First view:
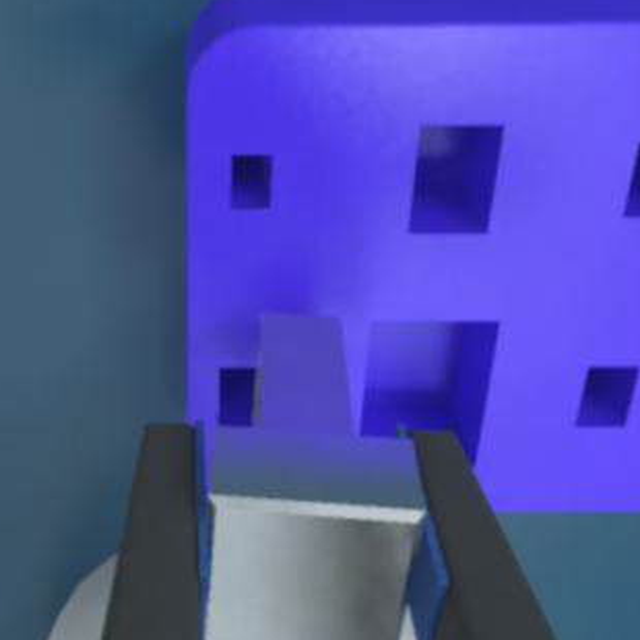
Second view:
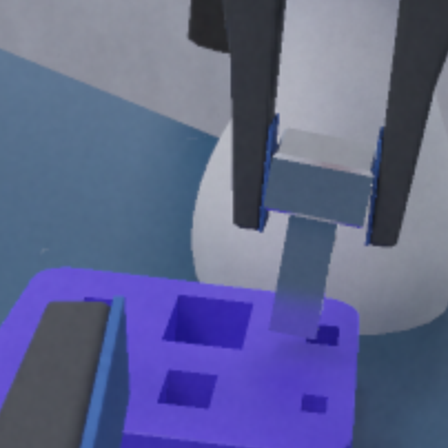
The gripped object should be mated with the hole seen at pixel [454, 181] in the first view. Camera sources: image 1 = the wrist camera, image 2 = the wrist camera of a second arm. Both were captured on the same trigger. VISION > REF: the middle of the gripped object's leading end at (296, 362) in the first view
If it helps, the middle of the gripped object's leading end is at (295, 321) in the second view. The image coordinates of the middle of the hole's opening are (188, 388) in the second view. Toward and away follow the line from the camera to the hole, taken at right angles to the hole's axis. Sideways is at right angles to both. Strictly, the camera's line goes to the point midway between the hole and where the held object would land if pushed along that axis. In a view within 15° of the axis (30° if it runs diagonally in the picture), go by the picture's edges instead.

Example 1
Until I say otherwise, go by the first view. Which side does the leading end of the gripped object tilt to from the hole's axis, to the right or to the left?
Right
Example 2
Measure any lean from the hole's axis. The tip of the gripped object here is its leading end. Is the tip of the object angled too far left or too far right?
Too far right
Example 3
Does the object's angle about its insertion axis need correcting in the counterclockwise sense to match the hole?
Yes.
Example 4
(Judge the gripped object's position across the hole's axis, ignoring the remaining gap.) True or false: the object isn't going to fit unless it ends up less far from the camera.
True
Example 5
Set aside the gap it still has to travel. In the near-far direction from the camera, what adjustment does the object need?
Move it nearer the camera.
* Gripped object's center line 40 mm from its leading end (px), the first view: (304, 545)
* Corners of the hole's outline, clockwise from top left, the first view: (420, 125), (504, 124), (487, 233), (407, 234)
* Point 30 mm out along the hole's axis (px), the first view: (507, 281)
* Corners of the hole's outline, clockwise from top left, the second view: (168, 369), (218, 375), (208, 409), (156, 402)
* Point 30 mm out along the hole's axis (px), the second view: (198, 273)
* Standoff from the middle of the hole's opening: 8.8 mm
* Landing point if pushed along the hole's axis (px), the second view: (292, 352)
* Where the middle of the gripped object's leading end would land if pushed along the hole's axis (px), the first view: (290, 332)
